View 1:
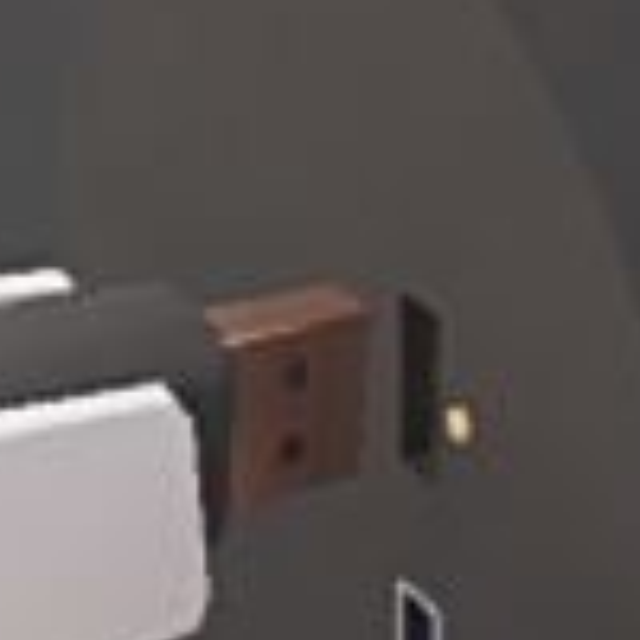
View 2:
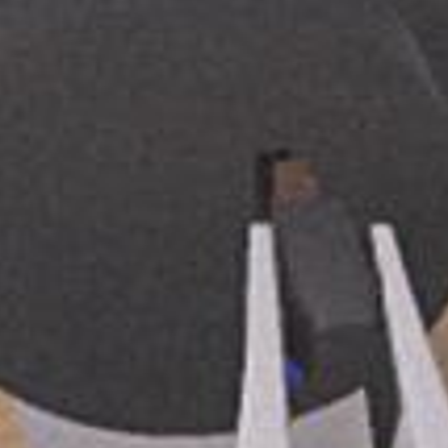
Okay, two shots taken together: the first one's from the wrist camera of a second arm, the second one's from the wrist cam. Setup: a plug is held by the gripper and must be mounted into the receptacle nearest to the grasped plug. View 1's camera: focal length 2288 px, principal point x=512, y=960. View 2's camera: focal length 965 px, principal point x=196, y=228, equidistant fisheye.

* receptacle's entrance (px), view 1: x=419, y=391
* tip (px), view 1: x=347, y=381
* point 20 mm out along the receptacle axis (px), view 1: x=156, y=459
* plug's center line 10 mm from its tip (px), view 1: x=217, y=410
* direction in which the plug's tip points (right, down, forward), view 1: [0.79, -0.32, 0.52]
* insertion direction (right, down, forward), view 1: [0.83, -0.33, 0.44]
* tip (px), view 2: x=287, y=194
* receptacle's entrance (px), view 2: x=272, y=183
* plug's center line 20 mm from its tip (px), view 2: x=317, y=279
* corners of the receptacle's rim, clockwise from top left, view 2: x=254, y=152, x=289, y=149, x=289, y=213, x=256, y=216
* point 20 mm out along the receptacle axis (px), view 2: x=289, y=270
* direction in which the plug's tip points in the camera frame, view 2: [-0.12, -0.59, 0.80]
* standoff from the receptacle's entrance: 7 mm
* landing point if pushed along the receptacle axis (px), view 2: x=282, y=168
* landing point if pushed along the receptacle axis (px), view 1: x=430, y=360
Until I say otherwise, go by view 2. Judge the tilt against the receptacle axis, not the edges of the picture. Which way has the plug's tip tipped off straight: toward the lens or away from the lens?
Away from the lens, by 3°.
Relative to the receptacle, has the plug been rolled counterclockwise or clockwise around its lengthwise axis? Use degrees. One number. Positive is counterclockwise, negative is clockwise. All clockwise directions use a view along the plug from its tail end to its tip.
-4
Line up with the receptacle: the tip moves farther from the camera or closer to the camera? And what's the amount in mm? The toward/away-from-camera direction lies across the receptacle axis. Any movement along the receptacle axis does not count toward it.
3 mm farther
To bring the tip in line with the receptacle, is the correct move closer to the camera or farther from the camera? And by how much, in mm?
3 mm farther
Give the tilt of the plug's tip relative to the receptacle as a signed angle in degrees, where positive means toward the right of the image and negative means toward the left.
-4°
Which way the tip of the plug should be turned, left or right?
It should be turned to the right.
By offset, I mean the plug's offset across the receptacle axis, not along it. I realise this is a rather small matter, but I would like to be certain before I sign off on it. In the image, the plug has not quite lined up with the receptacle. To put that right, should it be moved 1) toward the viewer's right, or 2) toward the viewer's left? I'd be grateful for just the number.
2
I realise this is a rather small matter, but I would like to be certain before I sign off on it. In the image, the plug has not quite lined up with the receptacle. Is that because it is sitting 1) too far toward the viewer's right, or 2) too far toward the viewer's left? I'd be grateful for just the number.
1
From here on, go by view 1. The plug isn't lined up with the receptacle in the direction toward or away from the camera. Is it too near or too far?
Too near
